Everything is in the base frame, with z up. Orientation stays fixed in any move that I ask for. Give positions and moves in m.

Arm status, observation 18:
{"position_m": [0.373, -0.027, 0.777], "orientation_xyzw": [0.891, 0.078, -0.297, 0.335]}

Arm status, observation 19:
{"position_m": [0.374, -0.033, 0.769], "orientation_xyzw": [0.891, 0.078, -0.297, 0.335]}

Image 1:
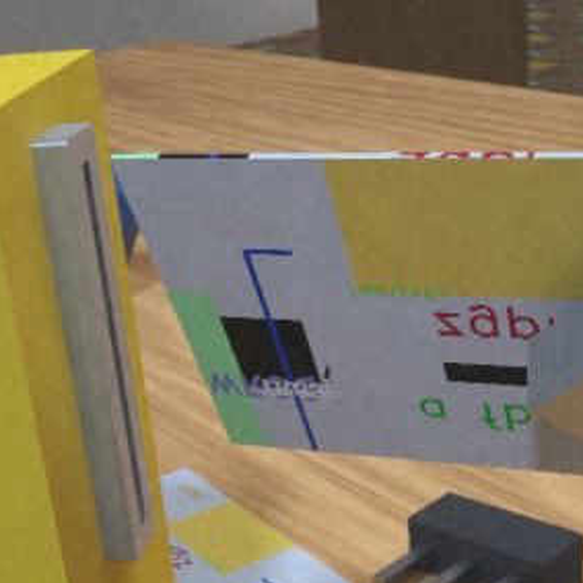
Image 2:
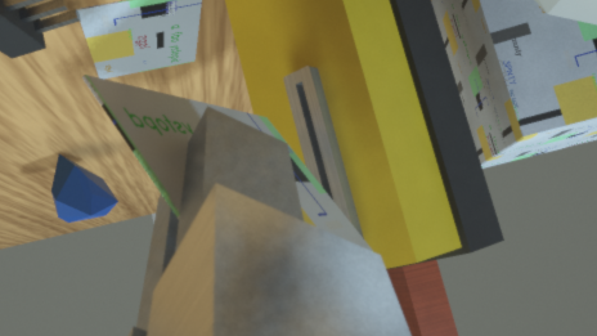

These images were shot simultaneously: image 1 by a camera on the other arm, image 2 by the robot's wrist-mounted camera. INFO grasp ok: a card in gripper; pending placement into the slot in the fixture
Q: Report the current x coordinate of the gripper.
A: 0.374 m

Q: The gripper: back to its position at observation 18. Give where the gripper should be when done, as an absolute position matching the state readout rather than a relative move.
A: [0.373, -0.027, 0.777]

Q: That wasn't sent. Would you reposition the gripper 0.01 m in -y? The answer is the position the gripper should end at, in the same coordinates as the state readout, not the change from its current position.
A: [0.374, -0.043, 0.769]

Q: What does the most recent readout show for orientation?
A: [0.891, 0.078, -0.297, 0.335]
